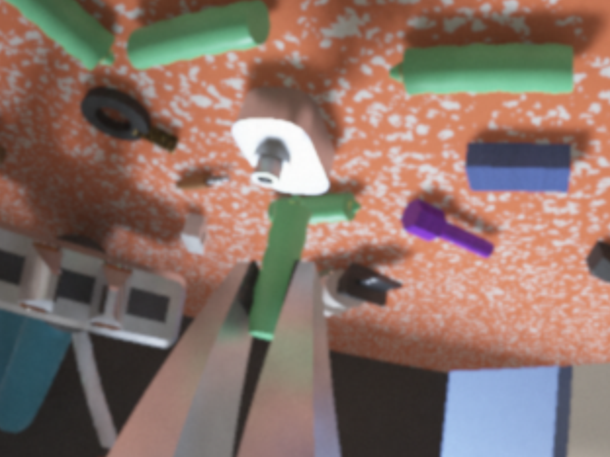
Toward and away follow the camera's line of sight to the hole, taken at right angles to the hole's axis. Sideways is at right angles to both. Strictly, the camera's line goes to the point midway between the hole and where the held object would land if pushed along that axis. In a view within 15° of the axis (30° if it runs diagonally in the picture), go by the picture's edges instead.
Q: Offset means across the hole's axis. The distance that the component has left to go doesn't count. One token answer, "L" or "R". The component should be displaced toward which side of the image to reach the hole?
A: L
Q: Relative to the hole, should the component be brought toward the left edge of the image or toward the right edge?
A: It should be brought toward the left edge.
